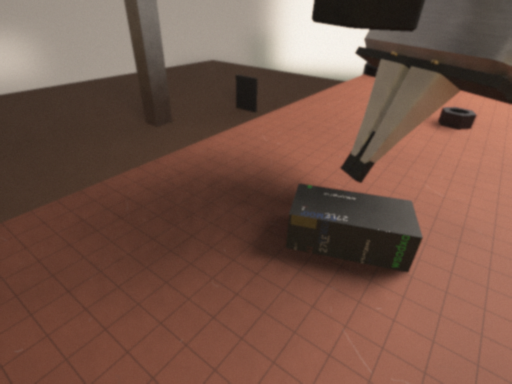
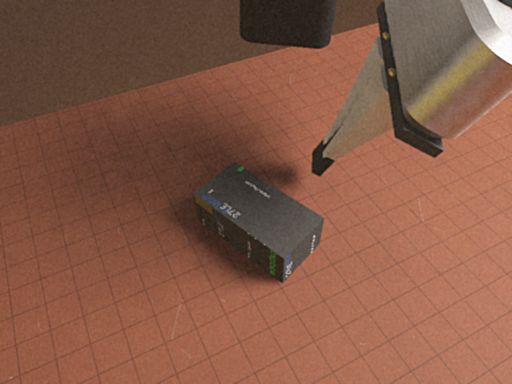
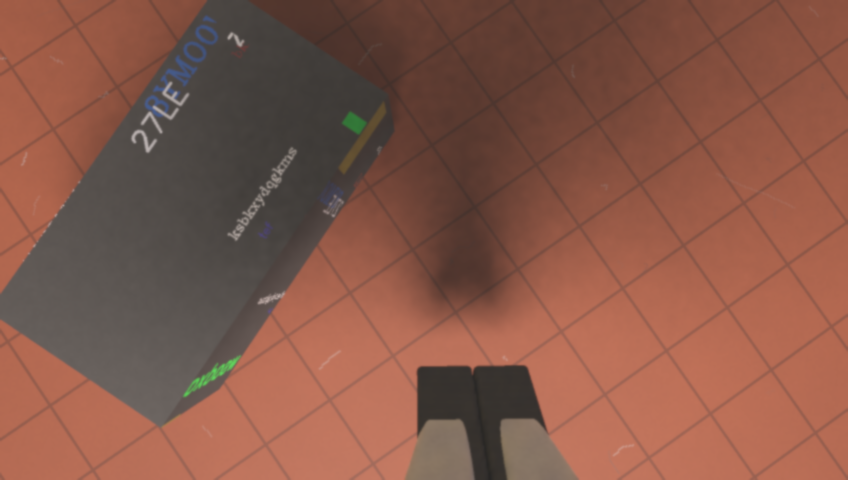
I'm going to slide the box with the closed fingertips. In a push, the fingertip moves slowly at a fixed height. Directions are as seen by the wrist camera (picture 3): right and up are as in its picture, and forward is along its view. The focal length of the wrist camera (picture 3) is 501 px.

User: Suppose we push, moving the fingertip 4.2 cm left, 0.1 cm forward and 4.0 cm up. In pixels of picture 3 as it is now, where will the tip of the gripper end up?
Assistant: (246, 162)

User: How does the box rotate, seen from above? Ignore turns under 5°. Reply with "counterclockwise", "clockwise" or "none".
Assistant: counterclockwise

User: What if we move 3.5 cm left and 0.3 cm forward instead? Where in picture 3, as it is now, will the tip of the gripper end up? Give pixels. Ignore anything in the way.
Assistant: (285, 375)

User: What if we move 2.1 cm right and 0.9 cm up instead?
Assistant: (587, 329)
